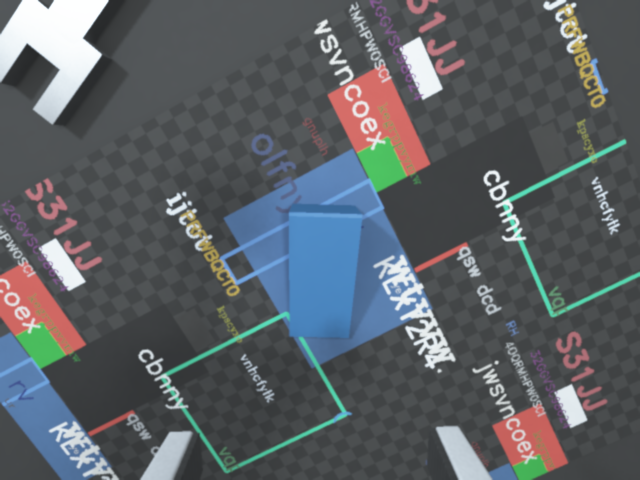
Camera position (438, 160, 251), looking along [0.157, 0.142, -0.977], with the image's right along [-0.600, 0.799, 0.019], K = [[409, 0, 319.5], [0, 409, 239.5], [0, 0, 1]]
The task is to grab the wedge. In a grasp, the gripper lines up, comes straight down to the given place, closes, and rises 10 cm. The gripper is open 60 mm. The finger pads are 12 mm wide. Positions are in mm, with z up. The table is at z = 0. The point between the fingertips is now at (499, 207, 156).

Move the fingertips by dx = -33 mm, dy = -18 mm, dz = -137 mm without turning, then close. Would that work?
Yes.

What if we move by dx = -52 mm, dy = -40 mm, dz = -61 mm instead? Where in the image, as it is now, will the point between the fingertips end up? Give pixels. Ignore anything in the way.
(310, 182)

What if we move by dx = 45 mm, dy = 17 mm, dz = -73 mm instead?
(284, 425)
